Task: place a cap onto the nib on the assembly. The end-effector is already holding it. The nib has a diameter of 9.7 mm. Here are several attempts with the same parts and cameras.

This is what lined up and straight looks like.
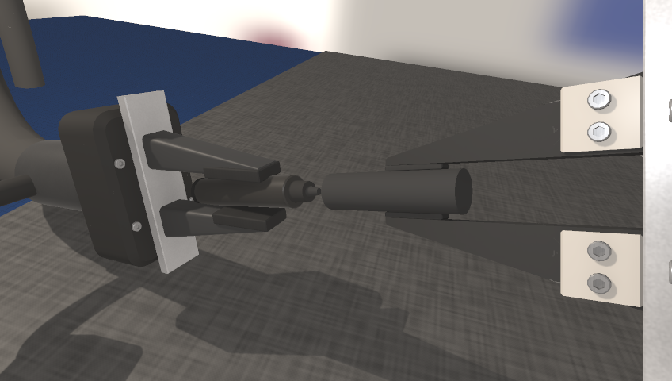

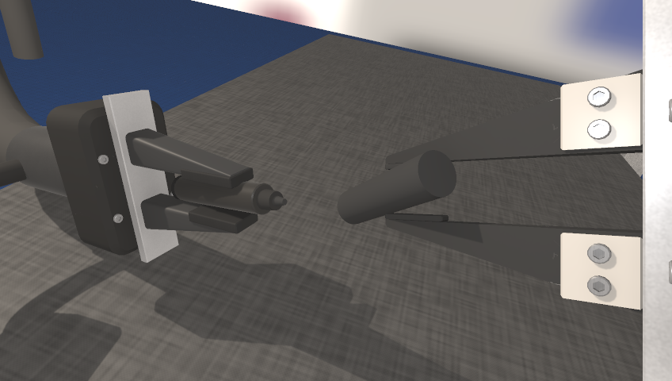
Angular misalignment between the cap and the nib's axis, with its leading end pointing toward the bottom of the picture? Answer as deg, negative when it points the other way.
14
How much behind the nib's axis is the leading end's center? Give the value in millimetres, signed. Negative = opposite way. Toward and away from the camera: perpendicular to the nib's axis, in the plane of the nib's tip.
10.9
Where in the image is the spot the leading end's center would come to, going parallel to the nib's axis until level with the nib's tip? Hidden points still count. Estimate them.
[302, 200]
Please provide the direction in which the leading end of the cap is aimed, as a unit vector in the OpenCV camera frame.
[-0.43, 0.22, 0.88]
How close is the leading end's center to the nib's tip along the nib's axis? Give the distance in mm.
29.2 mm

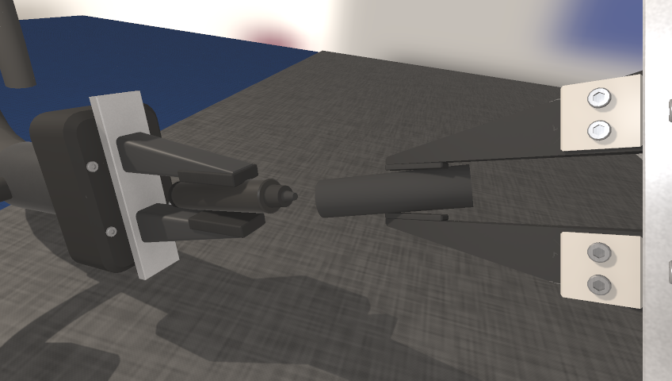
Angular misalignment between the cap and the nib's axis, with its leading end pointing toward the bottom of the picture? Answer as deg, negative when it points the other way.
6
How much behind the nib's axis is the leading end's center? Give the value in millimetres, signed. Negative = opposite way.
2.3
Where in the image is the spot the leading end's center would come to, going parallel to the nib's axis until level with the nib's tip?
[299, 198]
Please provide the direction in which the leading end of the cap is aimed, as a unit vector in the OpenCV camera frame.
[-0.94, 0.09, 0.32]
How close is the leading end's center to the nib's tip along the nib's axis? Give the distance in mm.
11.9 mm

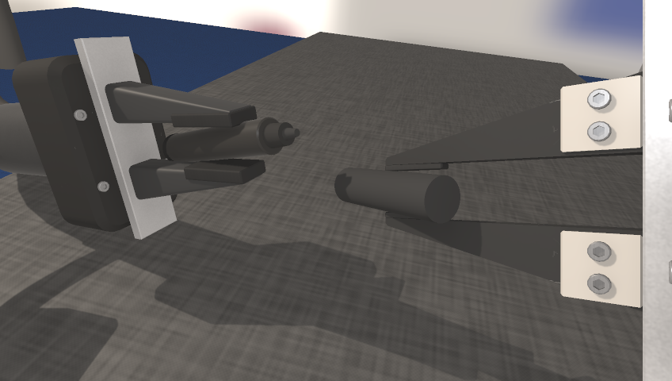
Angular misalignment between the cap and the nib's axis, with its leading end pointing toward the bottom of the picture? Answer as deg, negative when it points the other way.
-3
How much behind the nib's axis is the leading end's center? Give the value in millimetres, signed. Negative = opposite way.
25.7
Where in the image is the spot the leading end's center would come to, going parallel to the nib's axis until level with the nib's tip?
[344, 184]
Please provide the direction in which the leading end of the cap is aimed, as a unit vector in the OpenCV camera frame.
[-0.48, -0.09, 0.87]
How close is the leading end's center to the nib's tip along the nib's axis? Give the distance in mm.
2.7 mm

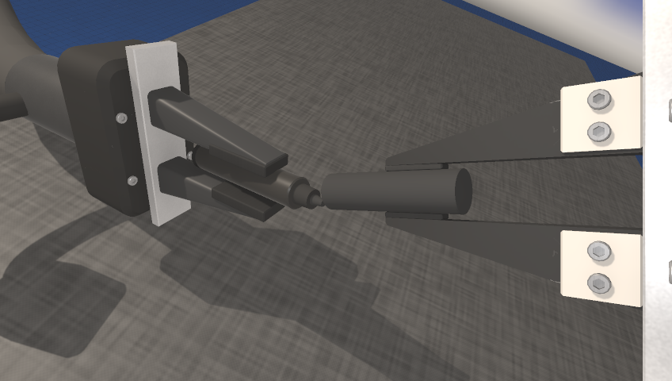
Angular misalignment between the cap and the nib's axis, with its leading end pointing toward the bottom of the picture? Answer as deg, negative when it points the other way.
16
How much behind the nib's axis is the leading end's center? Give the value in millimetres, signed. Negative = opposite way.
-2.5
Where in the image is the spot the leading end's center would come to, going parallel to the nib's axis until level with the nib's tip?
[325, 188]
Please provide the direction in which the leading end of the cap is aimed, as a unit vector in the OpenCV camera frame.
[-0.77, 0.00, 0.64]
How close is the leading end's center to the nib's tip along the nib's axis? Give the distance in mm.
3.9 mm

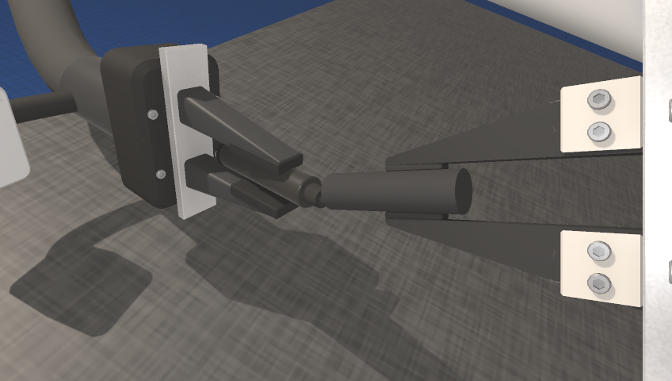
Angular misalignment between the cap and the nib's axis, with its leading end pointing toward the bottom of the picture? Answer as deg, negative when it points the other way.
18
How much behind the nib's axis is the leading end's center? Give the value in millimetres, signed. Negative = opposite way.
-5.2
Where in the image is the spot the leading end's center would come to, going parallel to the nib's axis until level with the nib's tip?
[328, 189]
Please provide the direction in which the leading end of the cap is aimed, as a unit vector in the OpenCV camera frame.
[-0.77, 0.00, 0.64]
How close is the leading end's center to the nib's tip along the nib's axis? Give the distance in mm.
2.3 mm

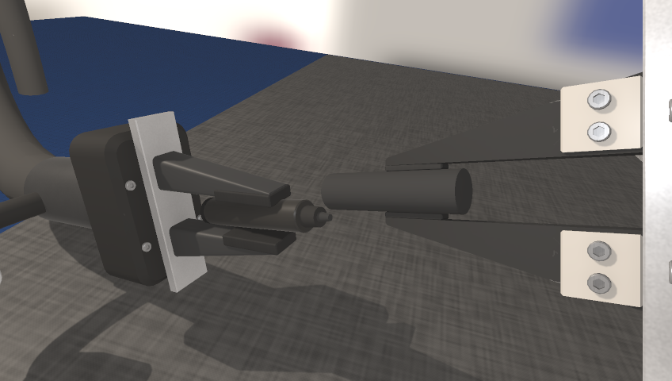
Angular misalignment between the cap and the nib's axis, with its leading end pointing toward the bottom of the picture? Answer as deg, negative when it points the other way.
0
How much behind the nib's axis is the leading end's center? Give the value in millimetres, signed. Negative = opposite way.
-4.4
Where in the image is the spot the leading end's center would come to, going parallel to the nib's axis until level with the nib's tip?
[324, 191]
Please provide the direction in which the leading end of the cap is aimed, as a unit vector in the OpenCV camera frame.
[-0.77, 0.00, 0.64]
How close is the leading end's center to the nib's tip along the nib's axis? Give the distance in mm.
4.5 mm

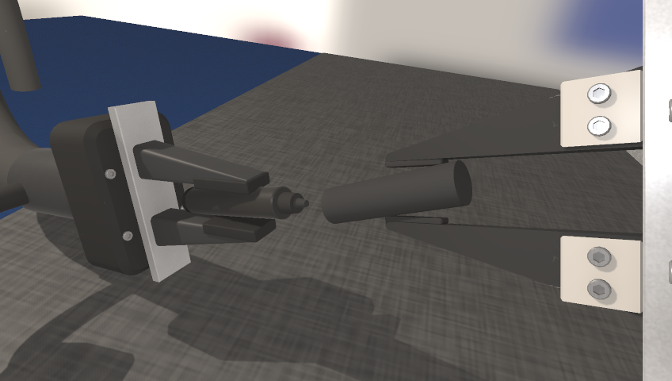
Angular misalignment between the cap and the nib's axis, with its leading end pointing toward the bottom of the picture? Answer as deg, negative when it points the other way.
9
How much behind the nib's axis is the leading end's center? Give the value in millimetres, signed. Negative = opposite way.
1.9
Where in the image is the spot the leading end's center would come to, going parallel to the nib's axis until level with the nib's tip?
[309, 205]
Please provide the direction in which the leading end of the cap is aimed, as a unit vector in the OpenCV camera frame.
[-0.76, 0.16, 0.63]
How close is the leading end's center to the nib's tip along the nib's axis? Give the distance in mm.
12.5 mm
